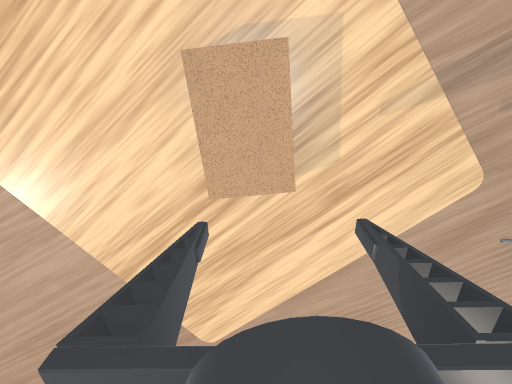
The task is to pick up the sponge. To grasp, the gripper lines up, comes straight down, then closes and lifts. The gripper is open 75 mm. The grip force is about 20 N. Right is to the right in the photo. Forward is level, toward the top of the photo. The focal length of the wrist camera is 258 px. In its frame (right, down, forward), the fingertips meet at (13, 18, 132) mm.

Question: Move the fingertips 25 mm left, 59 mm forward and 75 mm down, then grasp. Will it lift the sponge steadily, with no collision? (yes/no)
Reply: yes

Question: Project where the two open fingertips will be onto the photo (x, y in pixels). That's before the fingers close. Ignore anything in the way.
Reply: (184, 97) and (294, 94)
